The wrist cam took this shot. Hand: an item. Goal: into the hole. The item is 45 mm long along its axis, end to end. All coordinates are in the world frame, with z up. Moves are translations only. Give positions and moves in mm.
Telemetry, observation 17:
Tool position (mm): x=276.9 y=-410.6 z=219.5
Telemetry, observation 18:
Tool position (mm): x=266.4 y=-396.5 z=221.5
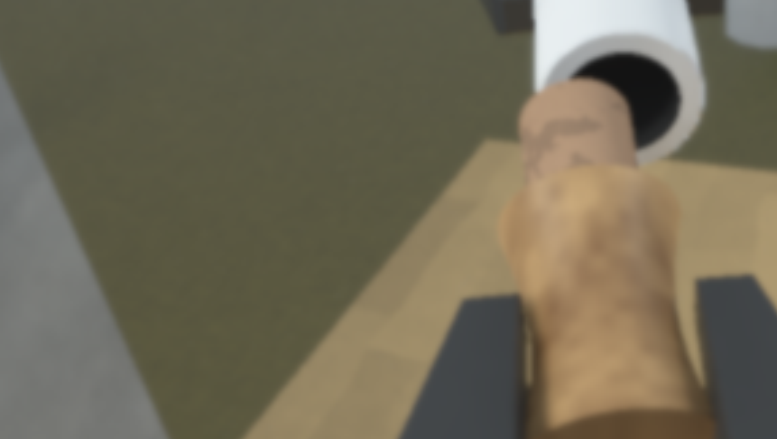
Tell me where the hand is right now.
x=266.4 y=-396.5 z=221.5
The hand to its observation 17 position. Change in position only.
x=10.5 y=-14.1 z=-2.0
